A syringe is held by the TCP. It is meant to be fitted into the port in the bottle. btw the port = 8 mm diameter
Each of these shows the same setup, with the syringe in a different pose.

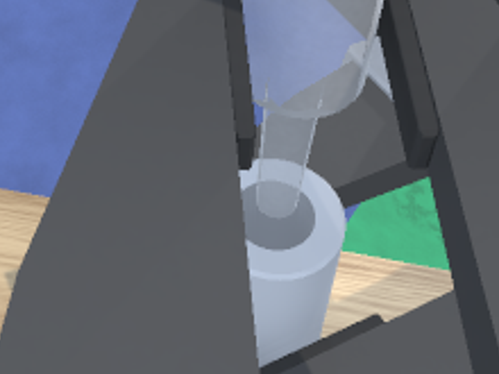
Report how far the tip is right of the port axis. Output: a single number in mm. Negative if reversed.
0.0
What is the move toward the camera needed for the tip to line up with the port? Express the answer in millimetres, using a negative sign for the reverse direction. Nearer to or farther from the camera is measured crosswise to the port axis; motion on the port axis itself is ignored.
0.0
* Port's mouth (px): (274, 214)

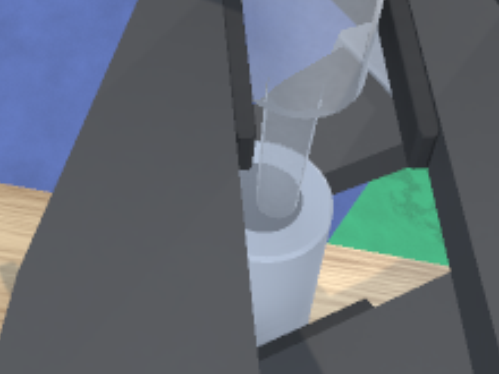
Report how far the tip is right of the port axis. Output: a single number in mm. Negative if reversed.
1.5
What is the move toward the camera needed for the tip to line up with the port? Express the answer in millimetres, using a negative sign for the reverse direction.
-0.2
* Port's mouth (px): (261, 196)

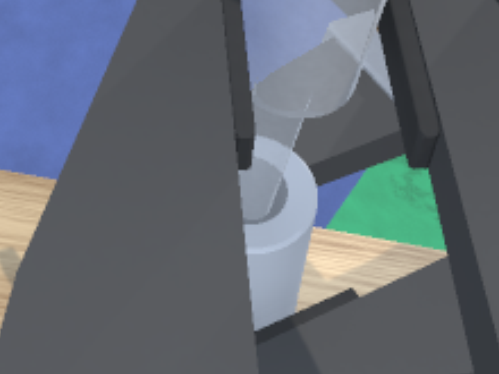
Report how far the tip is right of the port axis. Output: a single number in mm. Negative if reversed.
0.5
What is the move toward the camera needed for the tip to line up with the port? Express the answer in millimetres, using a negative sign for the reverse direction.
-2.1
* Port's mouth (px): (246, 189)

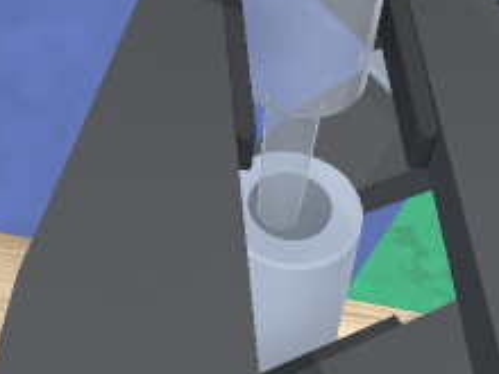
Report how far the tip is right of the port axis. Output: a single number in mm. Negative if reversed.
-1.0
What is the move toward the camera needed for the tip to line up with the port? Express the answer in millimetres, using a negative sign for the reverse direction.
-1.2
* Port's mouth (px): (289, 205)

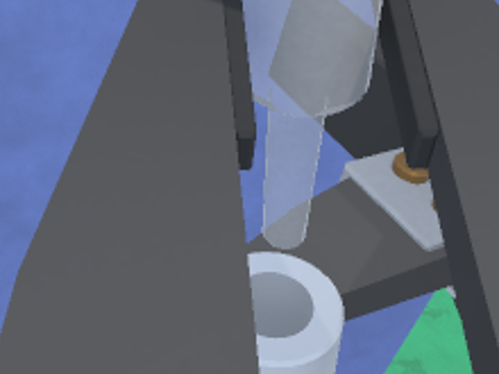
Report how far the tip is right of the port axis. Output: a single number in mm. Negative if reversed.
0.3
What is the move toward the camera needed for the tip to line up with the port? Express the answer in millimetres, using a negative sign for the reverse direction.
0.0
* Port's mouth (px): (272, 304)

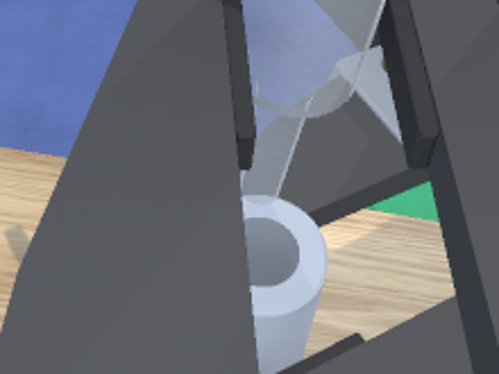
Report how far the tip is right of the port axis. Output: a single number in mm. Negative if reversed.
-1.3
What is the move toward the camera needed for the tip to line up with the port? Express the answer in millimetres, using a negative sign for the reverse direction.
0.9
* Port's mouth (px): (261, 251)

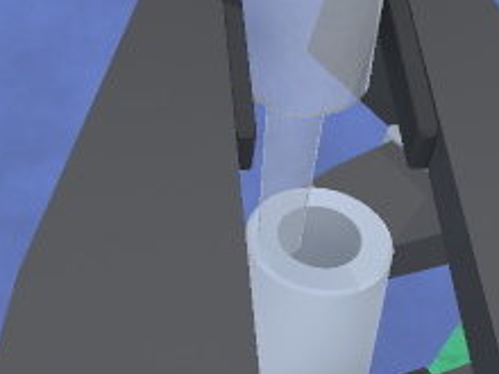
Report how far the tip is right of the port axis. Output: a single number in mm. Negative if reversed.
-3.6
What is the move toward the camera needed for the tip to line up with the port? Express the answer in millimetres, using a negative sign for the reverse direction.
-4.0
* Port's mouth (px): (319, 236)

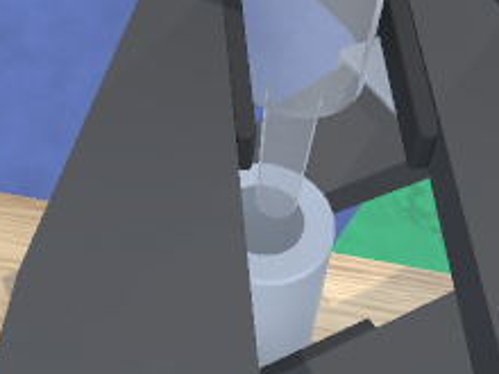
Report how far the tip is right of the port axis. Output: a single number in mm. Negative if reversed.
1.0
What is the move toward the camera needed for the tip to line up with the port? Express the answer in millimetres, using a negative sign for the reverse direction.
1.0
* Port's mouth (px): (262, 219)
